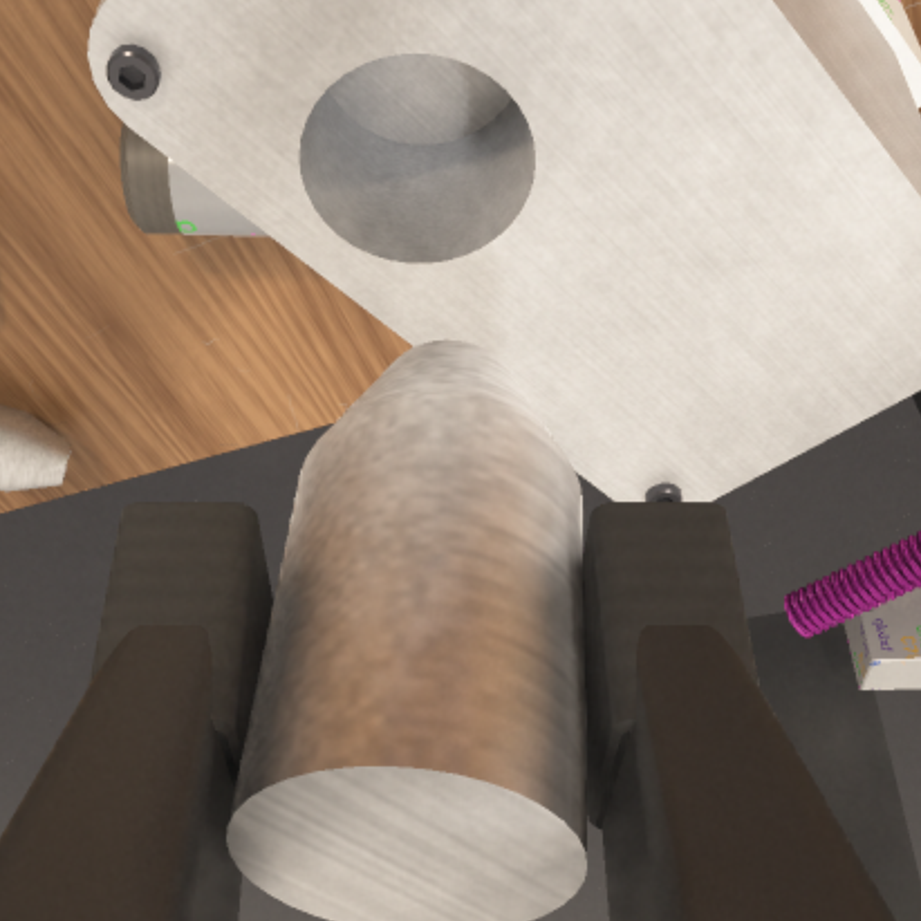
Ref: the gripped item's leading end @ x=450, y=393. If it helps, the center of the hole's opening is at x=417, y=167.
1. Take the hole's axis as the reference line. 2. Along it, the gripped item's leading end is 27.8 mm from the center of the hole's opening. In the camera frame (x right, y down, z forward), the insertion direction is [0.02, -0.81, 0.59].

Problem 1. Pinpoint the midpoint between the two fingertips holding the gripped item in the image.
x=423, y=566

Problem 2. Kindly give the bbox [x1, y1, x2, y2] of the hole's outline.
[299, 54, 535, 262]

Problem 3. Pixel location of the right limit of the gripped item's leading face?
x=516, y=397

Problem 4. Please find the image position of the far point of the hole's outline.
x=416, y=263

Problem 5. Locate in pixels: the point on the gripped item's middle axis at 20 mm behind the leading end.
x=434, y=560

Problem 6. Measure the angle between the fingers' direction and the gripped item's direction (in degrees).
6

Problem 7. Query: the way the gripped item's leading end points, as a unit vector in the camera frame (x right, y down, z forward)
[0.08, -0.77, 0.63]

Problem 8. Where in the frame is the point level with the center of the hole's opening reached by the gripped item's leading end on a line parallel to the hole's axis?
x=452, y=204

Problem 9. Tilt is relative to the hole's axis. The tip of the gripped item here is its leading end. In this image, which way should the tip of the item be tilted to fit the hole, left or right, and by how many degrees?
Left, 3 degrees

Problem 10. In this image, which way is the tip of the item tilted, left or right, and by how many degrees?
Right, 3 degrees

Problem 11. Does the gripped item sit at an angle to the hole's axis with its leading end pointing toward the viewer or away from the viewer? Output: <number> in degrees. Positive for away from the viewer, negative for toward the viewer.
3

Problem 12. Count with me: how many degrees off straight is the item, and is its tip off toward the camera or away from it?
3 degrees, away from the camera.

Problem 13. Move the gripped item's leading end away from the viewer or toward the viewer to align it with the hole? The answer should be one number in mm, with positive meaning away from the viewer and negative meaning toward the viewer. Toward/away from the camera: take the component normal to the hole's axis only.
-4.3

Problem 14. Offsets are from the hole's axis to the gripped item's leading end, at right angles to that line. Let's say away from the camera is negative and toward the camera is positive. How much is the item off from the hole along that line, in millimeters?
-4.3 mm
